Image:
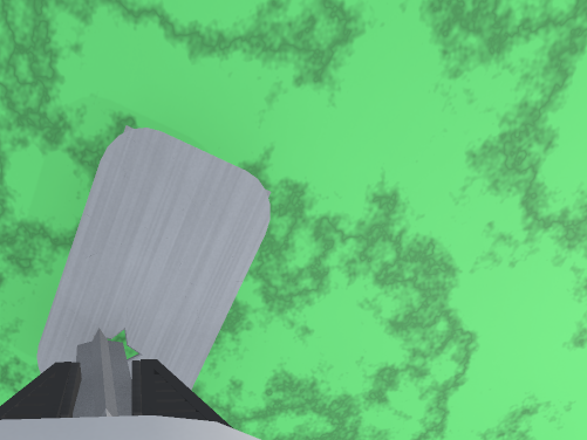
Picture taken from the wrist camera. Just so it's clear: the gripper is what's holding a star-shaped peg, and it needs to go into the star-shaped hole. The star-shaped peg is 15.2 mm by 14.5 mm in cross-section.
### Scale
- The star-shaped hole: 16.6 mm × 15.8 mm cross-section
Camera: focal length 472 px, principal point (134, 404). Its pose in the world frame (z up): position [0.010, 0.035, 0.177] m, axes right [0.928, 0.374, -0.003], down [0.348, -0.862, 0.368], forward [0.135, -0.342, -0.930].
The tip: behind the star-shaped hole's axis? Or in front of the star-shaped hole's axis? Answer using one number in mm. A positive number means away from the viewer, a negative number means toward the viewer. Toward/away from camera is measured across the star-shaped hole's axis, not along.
-0.8
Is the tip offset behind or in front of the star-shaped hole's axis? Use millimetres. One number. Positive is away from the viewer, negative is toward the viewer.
-0.8
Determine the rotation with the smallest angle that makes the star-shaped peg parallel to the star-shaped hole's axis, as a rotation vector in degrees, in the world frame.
[-1, -6, 0]
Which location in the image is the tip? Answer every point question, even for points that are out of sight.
(100, 350)
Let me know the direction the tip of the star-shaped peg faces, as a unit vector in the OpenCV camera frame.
[-0.09, -0.41, 0.91]
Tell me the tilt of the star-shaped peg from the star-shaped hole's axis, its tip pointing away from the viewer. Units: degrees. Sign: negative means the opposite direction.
-1.7
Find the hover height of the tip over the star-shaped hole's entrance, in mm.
3.3 mm
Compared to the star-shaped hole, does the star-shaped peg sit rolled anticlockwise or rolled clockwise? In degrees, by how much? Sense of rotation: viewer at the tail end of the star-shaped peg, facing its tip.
anticlockwise, 23.9°
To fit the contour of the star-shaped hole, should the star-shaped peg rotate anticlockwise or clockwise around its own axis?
clockwise
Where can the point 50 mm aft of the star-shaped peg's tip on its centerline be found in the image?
(105, 414)
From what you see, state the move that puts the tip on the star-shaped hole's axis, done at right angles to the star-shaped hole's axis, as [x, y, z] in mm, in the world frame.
[5.0, 0.0, 0.0]
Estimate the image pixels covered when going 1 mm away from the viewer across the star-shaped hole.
2.8
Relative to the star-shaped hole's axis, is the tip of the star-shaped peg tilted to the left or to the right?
left
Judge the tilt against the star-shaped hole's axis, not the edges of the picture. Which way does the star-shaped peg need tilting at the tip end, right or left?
Right
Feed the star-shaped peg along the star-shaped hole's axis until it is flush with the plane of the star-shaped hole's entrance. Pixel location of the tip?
(101, 347)
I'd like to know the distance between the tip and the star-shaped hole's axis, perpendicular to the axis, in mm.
5.0 mm
